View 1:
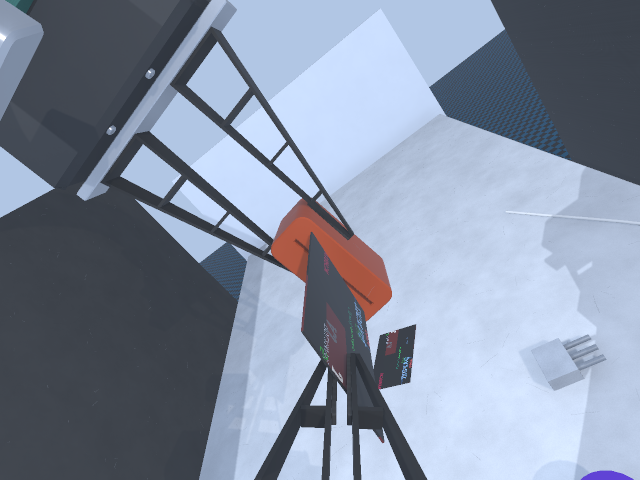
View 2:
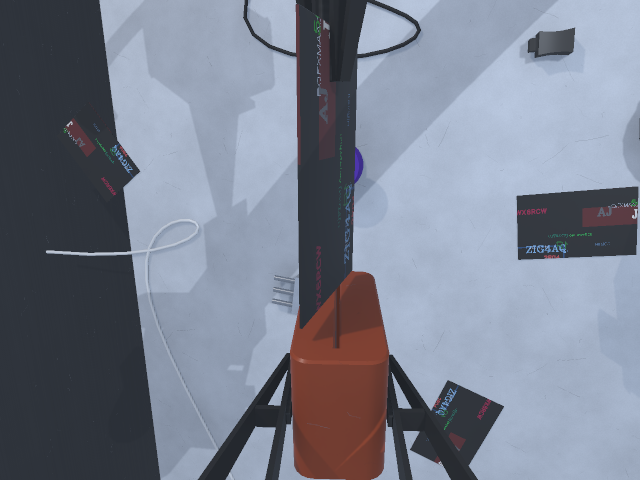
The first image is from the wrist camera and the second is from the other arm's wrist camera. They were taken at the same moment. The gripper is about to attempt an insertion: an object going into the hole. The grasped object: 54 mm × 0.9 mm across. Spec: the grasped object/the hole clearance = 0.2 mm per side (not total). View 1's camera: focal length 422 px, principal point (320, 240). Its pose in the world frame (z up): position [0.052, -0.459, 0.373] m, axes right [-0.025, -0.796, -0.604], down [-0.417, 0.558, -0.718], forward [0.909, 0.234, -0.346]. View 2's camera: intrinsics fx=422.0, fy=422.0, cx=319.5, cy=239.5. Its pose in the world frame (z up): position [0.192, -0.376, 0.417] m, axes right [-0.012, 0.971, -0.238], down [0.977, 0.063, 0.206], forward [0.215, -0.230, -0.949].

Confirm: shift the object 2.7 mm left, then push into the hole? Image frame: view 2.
Not yet. That move goes the wrong way. Twist the object 17° counterclockwise, as seen from its tail end. Shift the object 2.7 mm right. Then push it straight in.
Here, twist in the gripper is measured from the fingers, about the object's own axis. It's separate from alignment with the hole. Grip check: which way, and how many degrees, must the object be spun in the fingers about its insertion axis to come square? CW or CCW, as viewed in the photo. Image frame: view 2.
CW 30°
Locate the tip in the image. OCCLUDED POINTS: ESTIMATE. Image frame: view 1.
(338, 273)
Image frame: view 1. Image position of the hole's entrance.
(334, 273)
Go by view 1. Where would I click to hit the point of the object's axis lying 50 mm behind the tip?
(341, 328)
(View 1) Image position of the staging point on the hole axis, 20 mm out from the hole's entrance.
(334, 290)
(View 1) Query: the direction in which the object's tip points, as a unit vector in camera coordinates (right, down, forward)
[0.01, -0.38, 0.93]
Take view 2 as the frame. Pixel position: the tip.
(330, 295)
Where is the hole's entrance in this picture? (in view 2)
(337, 305)
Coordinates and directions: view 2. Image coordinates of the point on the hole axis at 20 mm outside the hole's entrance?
(337, 251)
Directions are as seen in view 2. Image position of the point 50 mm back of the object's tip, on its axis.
(331, 150)
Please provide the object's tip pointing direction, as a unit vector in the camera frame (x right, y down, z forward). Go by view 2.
[0.00, 0.96, 0.27]
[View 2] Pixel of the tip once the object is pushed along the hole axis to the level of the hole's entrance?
(330, 304)
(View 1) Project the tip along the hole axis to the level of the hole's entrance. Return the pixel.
(338, 270)
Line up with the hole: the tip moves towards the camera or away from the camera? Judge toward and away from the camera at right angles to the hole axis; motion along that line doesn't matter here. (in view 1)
away
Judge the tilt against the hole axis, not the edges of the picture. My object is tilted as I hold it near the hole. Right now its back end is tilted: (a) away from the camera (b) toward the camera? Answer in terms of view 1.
a
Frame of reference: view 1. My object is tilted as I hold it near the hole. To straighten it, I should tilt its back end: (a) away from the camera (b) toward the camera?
b
